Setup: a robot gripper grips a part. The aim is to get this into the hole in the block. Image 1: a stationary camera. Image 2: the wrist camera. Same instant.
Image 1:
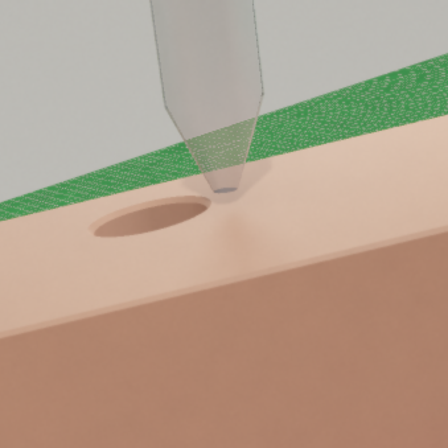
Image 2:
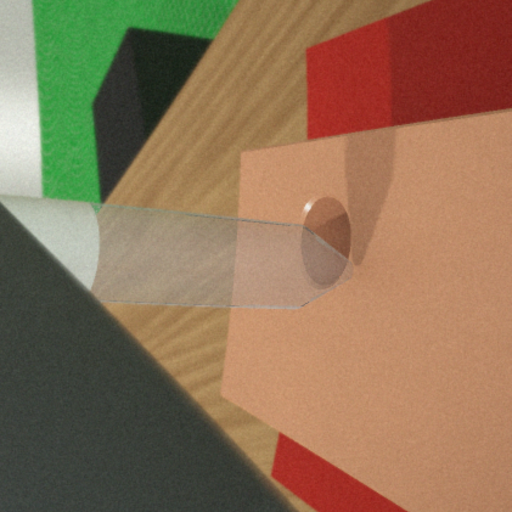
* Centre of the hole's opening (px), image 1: [149, 215]
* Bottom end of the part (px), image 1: [225, 190]
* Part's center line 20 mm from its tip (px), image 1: [207, 43]
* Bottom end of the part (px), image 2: [346, 270]
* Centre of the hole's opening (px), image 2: [321, 240]
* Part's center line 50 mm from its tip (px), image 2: [88, 251]
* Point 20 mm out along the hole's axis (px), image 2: [234, 234]
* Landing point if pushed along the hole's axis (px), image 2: [355, 270]
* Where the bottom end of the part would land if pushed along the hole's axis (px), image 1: [228, 204]

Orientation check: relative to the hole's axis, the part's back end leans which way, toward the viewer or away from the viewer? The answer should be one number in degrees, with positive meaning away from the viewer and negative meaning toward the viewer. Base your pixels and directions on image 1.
1

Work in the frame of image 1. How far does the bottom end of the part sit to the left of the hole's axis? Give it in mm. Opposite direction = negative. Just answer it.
-11.4

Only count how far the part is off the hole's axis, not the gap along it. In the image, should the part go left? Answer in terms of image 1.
Yes

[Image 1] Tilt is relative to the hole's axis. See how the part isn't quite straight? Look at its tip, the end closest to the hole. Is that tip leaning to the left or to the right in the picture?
Left

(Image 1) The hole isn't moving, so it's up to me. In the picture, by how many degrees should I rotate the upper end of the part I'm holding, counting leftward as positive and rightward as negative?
5°

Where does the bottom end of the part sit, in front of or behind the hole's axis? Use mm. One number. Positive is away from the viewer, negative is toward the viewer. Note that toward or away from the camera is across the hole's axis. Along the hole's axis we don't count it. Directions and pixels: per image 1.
-4.2
